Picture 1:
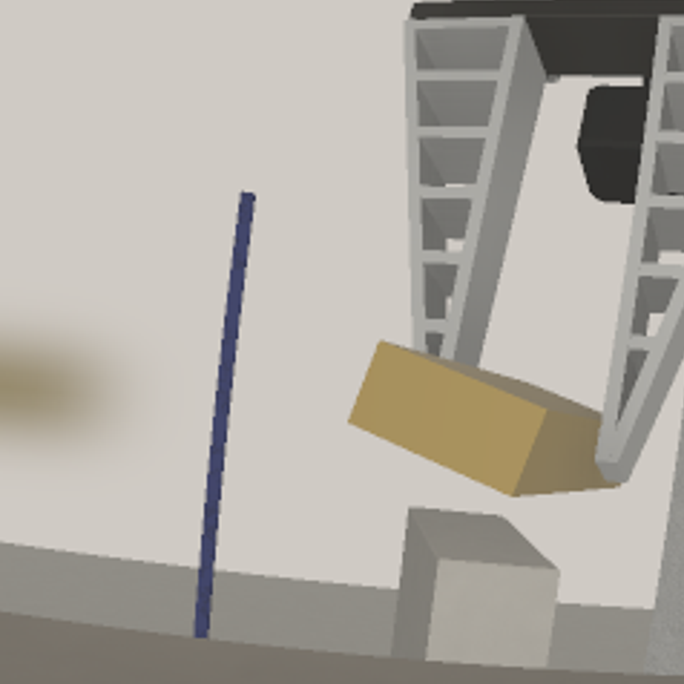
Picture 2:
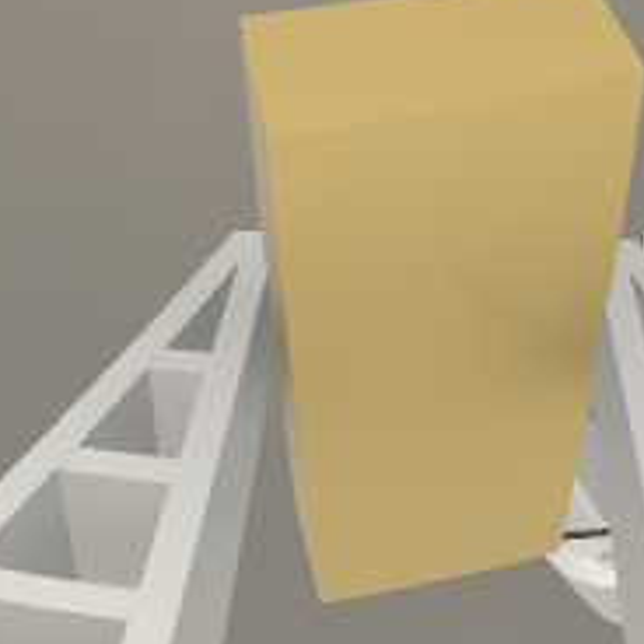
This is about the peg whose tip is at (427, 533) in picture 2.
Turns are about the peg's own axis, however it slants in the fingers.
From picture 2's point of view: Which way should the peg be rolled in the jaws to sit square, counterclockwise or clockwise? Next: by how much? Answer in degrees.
clockwise, 16°
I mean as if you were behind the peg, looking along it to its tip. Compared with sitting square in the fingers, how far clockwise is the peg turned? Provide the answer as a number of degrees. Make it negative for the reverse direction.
-16
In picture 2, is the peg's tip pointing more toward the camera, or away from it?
away
